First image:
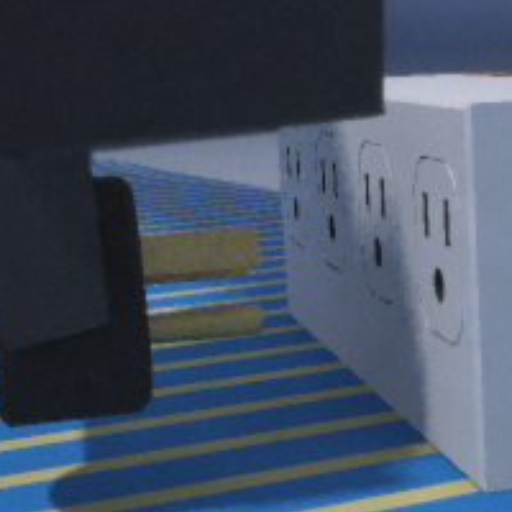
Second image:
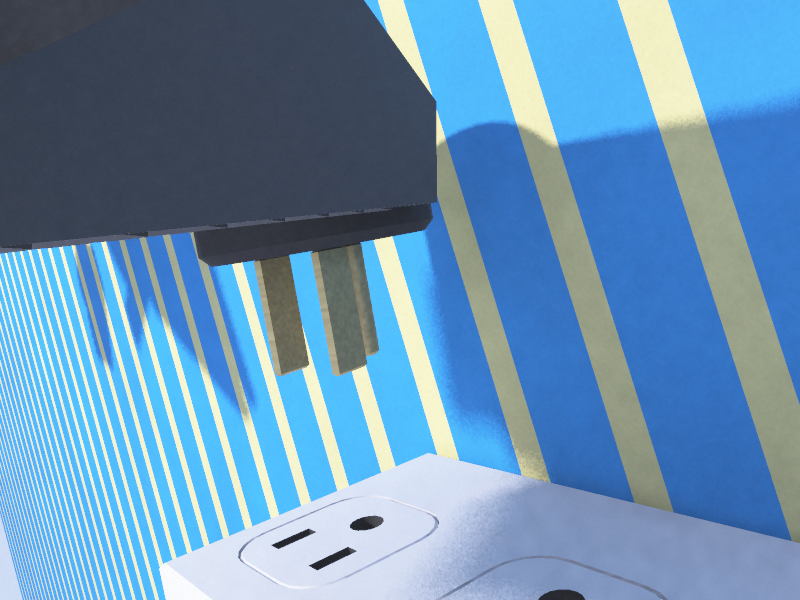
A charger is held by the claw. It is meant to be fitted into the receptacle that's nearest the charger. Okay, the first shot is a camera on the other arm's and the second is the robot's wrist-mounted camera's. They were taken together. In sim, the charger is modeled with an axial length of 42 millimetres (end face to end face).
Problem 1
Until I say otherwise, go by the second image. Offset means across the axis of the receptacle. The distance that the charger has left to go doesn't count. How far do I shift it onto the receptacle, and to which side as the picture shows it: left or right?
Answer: 5.7 mm to the left

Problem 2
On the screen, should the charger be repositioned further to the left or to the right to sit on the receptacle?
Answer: It should be repositioned further to the left.

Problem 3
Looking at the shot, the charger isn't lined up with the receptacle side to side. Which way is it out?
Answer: Right

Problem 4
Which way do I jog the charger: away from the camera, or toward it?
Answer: away

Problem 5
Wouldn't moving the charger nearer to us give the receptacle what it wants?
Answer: No
